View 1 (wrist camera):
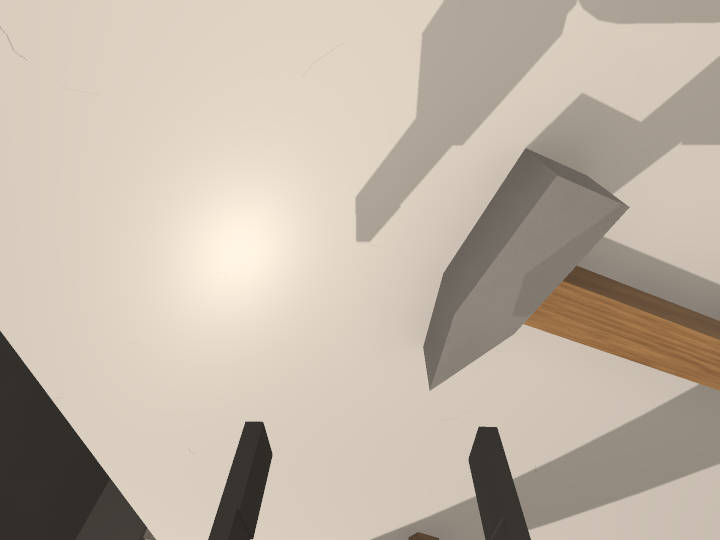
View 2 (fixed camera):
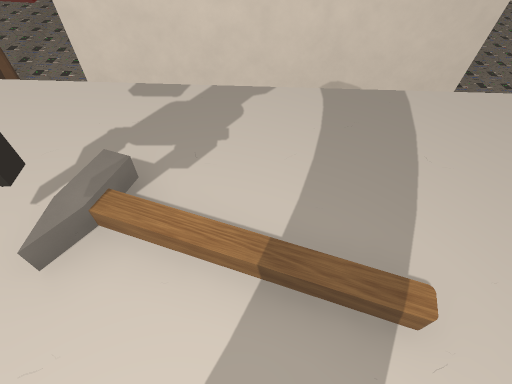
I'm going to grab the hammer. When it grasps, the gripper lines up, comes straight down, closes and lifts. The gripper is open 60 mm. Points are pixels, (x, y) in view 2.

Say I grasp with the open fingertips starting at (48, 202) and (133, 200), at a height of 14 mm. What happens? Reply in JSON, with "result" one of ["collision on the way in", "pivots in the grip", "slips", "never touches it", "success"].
{"result": "collision on the way in"}
